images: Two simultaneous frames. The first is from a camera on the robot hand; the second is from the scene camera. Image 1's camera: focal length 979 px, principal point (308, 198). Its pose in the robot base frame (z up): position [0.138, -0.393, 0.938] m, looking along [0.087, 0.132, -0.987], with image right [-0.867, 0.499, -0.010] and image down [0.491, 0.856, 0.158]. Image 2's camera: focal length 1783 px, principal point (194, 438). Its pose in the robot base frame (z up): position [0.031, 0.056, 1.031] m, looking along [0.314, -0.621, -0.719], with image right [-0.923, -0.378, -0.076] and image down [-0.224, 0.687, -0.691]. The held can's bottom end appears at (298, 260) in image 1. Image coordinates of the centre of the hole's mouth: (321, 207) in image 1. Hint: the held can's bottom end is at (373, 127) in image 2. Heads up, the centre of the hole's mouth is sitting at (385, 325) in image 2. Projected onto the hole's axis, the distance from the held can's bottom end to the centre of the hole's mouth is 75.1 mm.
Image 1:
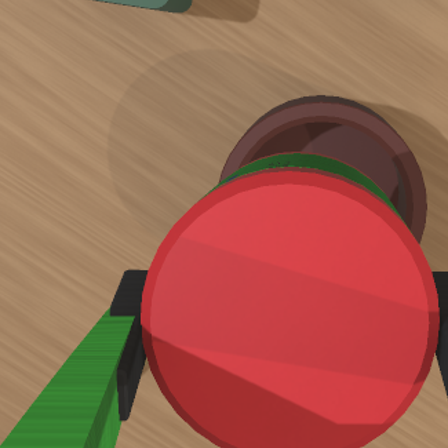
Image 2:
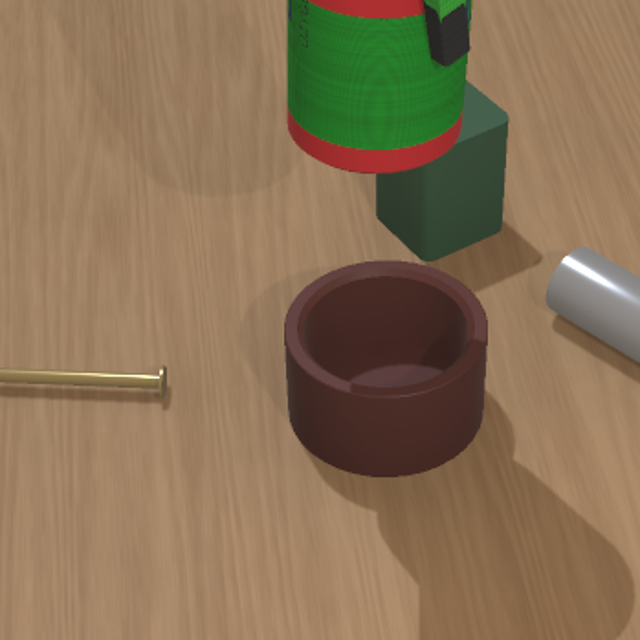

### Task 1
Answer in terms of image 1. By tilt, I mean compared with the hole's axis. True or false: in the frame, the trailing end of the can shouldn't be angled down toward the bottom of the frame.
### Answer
False

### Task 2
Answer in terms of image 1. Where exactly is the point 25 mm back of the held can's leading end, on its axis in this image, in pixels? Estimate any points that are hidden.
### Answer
(295, 279)

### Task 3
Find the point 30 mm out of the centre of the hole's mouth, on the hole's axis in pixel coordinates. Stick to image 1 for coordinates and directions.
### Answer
(321, 225)

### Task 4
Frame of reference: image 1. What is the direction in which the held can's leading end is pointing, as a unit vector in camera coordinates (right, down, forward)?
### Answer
[0.01, -0.10, 0.99]

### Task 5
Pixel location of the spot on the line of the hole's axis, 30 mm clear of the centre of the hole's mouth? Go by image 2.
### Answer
(385, 254)

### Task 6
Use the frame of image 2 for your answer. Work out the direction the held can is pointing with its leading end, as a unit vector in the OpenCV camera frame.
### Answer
[0.03, 0.72, 0.69]

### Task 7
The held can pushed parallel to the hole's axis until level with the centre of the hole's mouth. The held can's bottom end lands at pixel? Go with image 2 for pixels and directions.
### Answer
(374, 316)

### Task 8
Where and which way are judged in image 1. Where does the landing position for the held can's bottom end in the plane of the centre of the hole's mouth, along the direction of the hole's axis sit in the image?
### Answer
(303, 206)
